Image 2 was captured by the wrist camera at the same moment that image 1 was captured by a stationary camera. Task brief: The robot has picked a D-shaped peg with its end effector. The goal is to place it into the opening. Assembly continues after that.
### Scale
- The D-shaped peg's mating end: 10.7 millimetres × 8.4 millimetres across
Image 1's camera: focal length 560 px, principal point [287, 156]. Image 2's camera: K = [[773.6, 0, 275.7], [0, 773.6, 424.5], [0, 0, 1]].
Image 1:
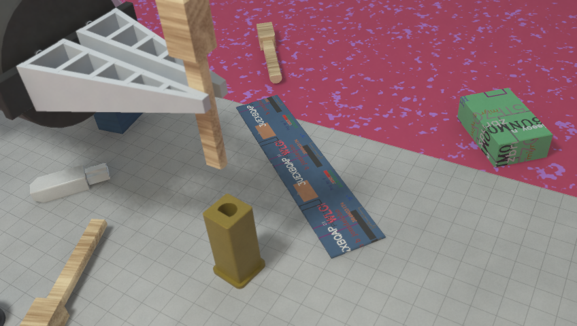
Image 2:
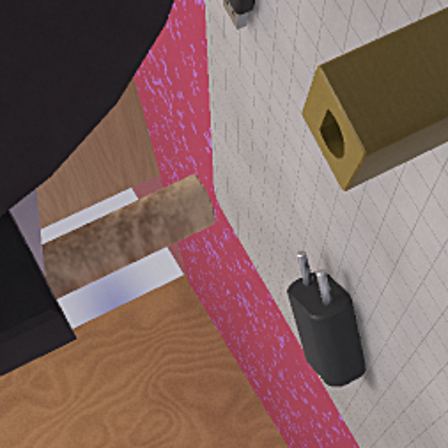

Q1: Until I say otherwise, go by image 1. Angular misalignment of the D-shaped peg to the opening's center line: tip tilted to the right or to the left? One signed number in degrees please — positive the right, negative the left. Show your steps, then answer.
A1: Tip at [217, 164]
50 mm back along its center line: [199, 80]
If it were straight, that would be at [199, 80]
The difference has a component of 0.0 px to the right
At about 2.24 px/mm, that's 0.0 / 2.24 = 0.0 mm
Its back end leans asin(0.0 / 50) = 0° that way
=> 0
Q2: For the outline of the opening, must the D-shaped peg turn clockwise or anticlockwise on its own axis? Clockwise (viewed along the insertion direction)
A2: clockwise
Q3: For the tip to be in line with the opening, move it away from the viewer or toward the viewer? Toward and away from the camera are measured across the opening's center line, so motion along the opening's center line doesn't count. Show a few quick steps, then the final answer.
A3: Image 1: tip at [217, 164], opening at [227, 210]
Image 2: tip at [203, 197], opening at [330, 132]
Let g be the gap along the axis, d the offset away from image 1's camera, and s the offset to the right in image 1
s ≈ -0.2 mm
In image 1 it looks 23.9 mm out along the axis: 0.72 g + 0.7 d = 23.9
In image 2 it looks 27.1 mm out along the axis: 0.93 g - 0.34 d + 0.12 s = 27.1
Solving: g = 30.3 mm, d = 3.0 mm
=> toward
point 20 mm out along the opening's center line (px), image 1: [221, 182]
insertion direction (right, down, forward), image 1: [0.08, 0.76, 0.64]
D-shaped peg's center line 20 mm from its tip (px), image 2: [110, 241]
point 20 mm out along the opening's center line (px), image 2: [244, 173]
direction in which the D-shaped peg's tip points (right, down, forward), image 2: [0.87, -0.46, 0.15]
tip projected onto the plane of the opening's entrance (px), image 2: [337, 134]
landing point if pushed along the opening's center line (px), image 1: [226, 206]
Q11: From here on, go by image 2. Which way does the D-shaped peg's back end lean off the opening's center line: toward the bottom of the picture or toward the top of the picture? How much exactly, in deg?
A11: 0°
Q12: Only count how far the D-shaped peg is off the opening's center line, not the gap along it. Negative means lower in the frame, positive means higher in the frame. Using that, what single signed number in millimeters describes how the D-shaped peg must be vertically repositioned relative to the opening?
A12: +0.9 mm
